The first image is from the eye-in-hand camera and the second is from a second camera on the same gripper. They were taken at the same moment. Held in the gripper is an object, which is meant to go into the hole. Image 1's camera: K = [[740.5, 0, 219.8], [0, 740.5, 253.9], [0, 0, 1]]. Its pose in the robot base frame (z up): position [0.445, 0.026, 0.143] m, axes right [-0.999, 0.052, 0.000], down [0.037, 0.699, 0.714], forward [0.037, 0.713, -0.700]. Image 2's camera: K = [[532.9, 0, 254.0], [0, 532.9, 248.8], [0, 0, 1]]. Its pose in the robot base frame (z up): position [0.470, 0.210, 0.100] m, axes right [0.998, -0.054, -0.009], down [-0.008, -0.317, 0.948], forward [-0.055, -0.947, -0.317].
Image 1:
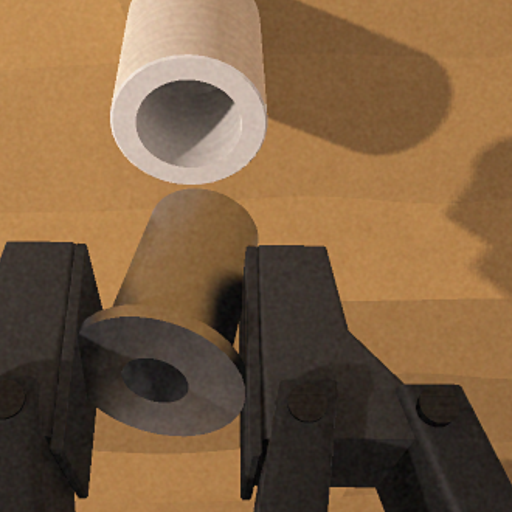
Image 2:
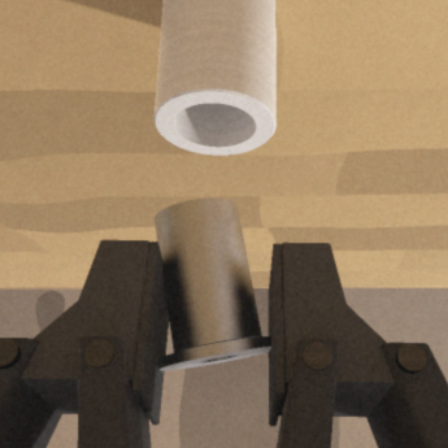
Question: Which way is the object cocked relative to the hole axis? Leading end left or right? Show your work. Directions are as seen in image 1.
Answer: Leading end at [203, 233]
30 mm back along its center line: [155, 380]
If it were straight, that would be at [200, 393]
The difference has a component of 45.5 px left
At about 7.73 px/mm, that's 45.5 / 7.73 = 5.9 mm
Its rear end leans asin(5.9 / 30) = 11° that way, so its leading end points right
Answer: right
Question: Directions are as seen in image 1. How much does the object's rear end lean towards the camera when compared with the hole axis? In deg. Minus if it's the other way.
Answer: +3
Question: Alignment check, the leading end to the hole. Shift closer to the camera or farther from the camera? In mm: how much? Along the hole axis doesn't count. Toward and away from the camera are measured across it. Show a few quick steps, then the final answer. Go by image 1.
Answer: Image 1: leading end at [203, 233], hole at [189, 125]
Image 2: leading end at [196, 214], hole at [215, 126]
Let g be the gap along the axis, d the offset away from image 1's camera, and s the offset to the right in image 1
s ≈ 3.1 mm
In image 1 it looks 16.6 mm out along the axis: 0.58 g + 0.81 d - 0.02 s = 16.6
In image 2 it looks 18.0 mm out along the axis: 0.85 g - 0.52 d + 0.02 s = 18.0
Solving: g = 23.4 mm, d = 3.8 mm
Answer: 3.8 mm closer
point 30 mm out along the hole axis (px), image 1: [183, 245]
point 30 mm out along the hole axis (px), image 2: [210, 250]
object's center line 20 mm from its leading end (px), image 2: [212, 308]
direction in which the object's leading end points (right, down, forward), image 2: [-0.18, -0.95, 0.25]
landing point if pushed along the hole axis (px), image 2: [201, 117]
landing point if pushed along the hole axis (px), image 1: [205, 143]
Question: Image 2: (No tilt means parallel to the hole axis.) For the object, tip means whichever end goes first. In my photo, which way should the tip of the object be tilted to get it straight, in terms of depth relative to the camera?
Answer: Away from the camera
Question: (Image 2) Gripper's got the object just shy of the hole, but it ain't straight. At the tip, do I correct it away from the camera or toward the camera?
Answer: Away
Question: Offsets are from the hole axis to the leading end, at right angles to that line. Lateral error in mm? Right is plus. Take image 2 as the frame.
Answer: -3.3 mm
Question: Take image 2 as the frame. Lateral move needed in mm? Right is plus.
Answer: 3.3 mm
